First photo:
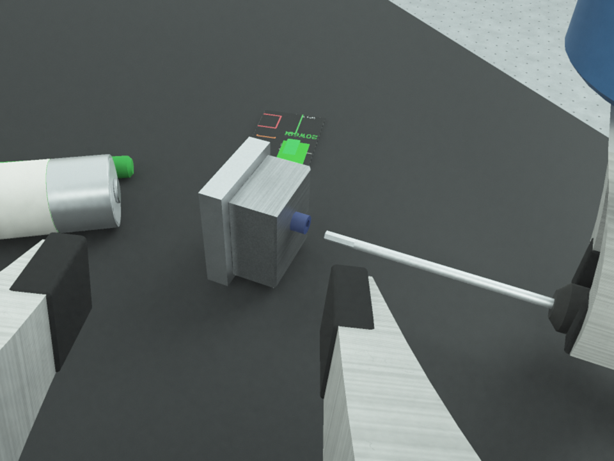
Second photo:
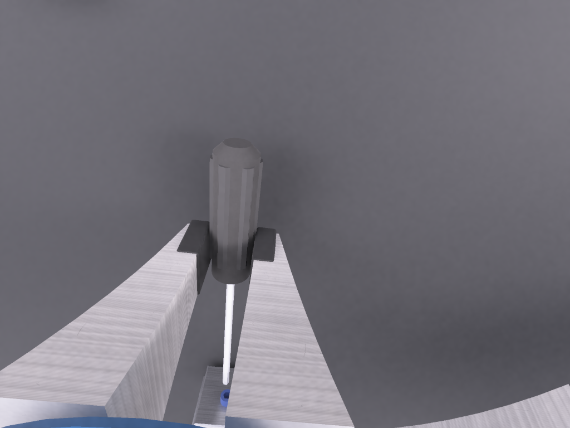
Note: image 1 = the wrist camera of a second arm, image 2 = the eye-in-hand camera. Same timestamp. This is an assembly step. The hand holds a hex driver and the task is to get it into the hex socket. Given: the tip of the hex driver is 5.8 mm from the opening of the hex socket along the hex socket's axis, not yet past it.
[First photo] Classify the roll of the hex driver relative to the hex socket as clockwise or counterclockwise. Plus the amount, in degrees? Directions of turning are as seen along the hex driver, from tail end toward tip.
Can't tell exactly from this view: probably between 13° clockwise and 26° counterclockwise. I'd look again from closer, or from another side.
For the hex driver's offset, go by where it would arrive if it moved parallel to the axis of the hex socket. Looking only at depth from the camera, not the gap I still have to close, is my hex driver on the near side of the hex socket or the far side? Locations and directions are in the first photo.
It's on the far side.
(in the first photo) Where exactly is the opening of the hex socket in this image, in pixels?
[307, 225]
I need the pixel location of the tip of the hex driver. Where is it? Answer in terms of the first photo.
[325, 235]
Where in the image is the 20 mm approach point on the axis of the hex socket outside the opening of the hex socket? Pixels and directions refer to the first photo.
[367, 243]
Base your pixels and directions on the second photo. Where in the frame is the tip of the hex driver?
[225, 382]
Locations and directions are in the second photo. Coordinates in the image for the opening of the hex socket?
[226, 395]
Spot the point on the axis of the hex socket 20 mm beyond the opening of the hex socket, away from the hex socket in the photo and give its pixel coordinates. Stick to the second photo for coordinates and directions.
[228, 371]
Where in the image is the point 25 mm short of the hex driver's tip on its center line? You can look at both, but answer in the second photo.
[227, 350]
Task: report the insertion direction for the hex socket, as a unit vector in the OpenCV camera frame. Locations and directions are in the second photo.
[-0.12, 0.85, 0.52]
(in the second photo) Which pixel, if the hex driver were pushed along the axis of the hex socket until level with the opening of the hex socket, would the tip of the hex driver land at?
[225, 388]
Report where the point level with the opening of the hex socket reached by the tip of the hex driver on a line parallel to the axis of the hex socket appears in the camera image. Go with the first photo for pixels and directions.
[308, 229]
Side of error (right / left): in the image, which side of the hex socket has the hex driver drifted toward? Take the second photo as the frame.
Left
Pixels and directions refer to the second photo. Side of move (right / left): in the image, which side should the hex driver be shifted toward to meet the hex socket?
Right
